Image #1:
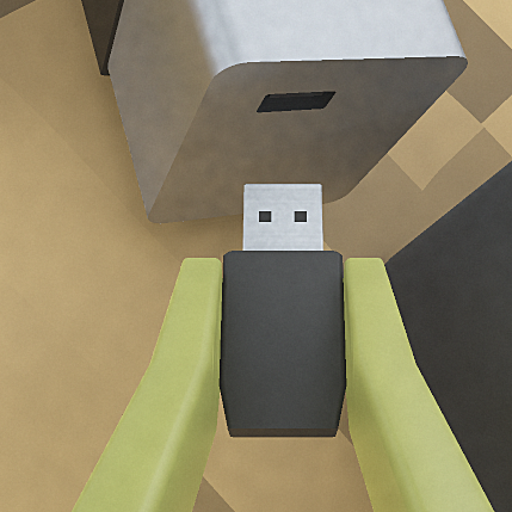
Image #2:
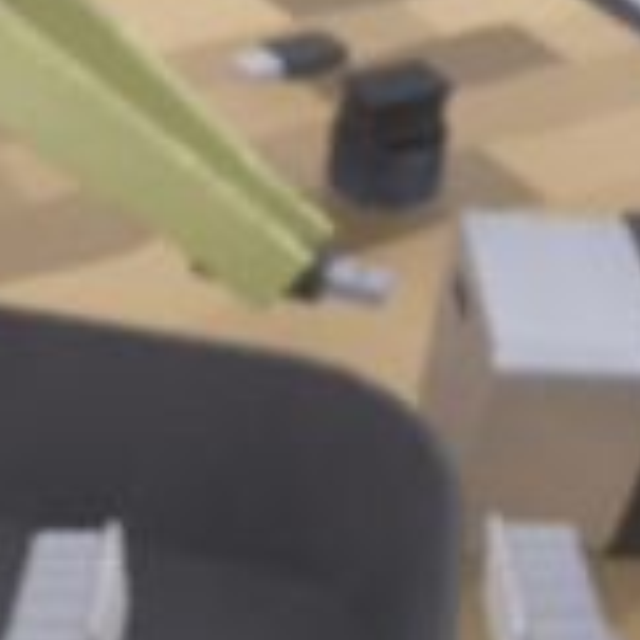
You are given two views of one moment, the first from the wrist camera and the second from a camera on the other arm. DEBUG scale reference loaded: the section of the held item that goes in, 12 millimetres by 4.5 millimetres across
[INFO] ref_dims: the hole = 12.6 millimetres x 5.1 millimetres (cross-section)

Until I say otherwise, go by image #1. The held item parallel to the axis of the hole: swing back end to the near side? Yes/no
no
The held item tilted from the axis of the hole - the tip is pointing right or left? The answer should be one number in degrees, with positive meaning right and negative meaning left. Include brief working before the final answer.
Tip at (282, 190)
30 mm back along its center line: (282, 376)
If it were straight, that would be at (340, 372)
The difference has a component of 54.1 px left
At about 6.9 px/mm, that's 54.1 / 6.9 = 7.8 mm
Its back end leans asin(7.8 / 30) = 15° that way, so its tip points right
Answer: +15
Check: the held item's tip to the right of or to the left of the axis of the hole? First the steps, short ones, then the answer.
Tip at (282, 190), hole at (296, 101)
Gap along the axis ≈ 13.4 mm
Pushed straight in, it lands at (259, 115)
Its miss has a component of 39.7 px left
Scale that way ≈ 6.26 px/mm
Offset = 39.7 / 6.26 = 6.3 mm
Answer: left
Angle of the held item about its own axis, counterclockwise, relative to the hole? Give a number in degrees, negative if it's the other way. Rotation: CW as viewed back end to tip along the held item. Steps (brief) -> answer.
Across its tip, its midline runs from (244, 190) to (321, 190)
Matched to the hole, that would run from (246, 183) to (318, 197)
So it's rolled about 21° counterclockwise
Answer: +21
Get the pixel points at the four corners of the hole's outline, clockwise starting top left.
(266, 94), (337, 90), (324, 108), (255, 112)
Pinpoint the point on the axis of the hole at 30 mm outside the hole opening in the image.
(353, 274)
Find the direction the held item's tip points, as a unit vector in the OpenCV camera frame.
[0.00, -0.93, 0.36]
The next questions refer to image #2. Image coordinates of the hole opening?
(461, 297)
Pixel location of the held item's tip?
(387, 290)
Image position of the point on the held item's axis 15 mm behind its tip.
(313, 273)
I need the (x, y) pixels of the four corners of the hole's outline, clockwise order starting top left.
(458, 266), (468, 307), (463, 328), (454, 286)
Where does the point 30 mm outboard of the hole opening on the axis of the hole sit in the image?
(307, 290)
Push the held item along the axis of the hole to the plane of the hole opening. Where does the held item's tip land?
(454, 294)
